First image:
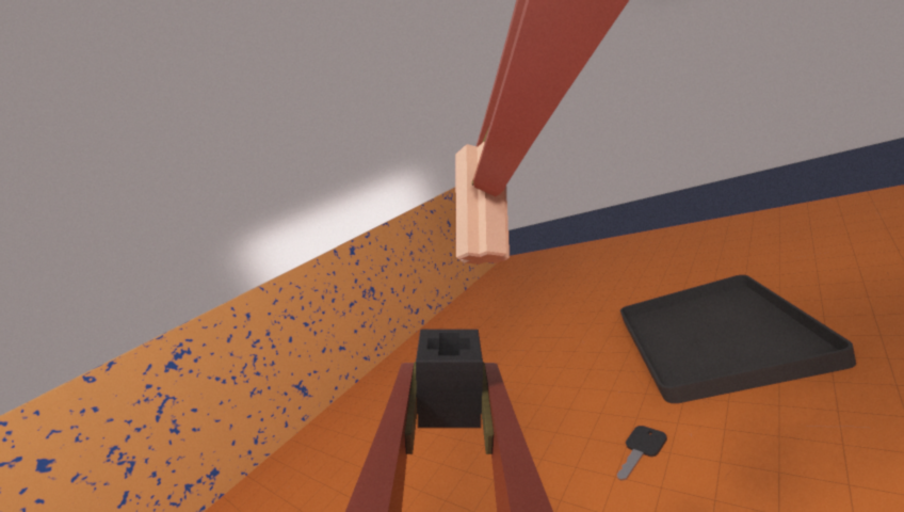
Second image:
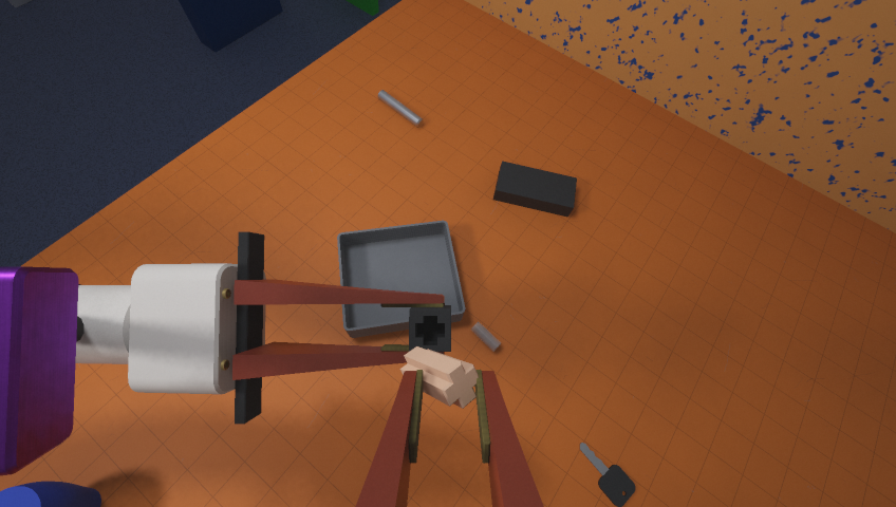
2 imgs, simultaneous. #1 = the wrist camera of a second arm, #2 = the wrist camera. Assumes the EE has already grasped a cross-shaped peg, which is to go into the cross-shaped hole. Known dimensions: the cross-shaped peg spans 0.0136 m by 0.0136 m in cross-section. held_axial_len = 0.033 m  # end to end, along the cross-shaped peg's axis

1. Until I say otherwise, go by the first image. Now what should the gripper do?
Swing the cross-shaped peg's back end 31° closer to the camera, pivoting on its tip. Twist it 28° clockwise, as seen from its back end. Shift the cross-shaped peg 9.6 mm left and 3.3 mm farther from the camera. Then guide it straight in.
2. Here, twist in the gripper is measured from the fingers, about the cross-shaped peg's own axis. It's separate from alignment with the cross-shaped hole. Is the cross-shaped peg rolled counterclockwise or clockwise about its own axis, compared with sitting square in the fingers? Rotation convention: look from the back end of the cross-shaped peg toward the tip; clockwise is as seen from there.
Counterclockwise
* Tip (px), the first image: [482, 259]
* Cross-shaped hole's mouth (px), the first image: [449, 343]
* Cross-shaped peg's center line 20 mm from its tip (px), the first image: [481, 193]
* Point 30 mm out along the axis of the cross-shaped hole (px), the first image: [449, 252]
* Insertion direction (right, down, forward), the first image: [0.00, 0.95, 0.32]
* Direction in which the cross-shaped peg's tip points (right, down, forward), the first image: [0.00, 0.98, -0.22]
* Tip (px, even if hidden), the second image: [416, 365]
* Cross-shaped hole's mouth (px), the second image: [430, 330]
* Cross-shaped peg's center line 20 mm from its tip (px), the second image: [442, 376]
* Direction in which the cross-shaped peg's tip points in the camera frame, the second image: [-0.51, 0.04, 0.86]
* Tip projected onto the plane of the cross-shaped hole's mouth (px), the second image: [422, 351]
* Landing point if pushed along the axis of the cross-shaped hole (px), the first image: [480, 349]
